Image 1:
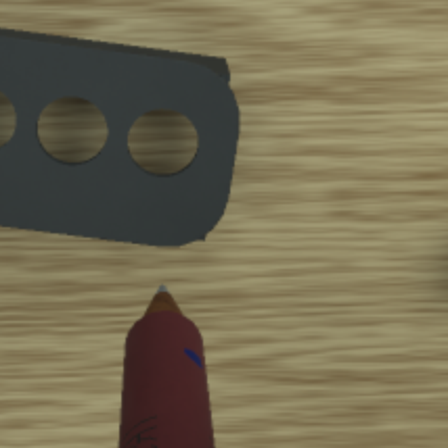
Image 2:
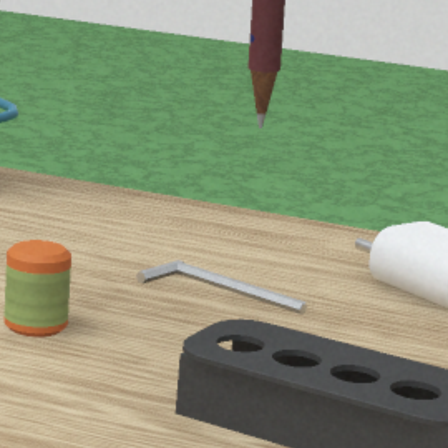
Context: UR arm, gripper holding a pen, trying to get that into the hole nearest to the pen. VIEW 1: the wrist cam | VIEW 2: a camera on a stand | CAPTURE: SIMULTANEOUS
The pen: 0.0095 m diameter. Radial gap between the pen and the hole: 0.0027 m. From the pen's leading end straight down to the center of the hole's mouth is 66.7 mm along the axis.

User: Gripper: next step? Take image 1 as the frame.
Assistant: It's lined up and straight, so slide it straight in.
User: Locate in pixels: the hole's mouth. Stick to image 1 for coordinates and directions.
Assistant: (162, 143)
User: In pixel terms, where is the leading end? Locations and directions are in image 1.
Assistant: (162, 287)
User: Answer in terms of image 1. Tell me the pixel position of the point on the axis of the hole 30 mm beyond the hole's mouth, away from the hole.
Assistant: (160, 189)
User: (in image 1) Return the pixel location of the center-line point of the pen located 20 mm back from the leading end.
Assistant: (164, 357)
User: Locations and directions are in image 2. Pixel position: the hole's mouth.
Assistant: (240, 343)
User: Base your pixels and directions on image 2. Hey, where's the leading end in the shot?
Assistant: (260, 127)
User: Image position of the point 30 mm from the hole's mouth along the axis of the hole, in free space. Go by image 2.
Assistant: (249, 249)
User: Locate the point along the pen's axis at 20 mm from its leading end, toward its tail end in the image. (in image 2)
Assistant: (264, 60)
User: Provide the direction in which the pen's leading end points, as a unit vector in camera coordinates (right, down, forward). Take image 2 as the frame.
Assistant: [-0.04, 0.94, 0.33]
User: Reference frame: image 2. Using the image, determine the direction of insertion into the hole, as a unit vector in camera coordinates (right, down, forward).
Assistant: [-0.06, 0.94, 0.33]
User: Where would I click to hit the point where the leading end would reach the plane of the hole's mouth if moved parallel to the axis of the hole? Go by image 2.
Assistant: (240, 341)
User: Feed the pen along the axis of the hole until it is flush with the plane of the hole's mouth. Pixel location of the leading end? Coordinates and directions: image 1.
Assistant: (166, 152)
